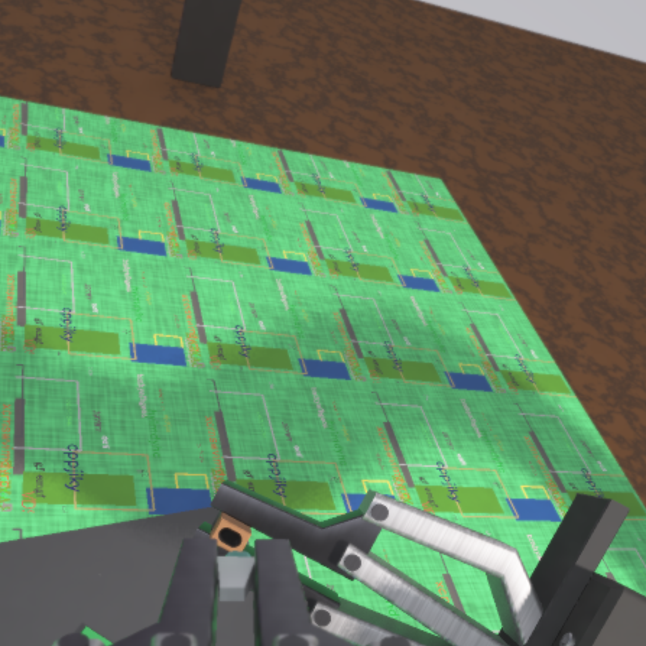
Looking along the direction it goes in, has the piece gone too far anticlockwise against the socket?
Yes
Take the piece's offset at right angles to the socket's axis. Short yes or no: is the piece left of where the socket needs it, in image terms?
No
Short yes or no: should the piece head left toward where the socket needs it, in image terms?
Yes
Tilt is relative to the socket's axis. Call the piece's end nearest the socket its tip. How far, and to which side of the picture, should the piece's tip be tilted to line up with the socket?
1.8° to the left
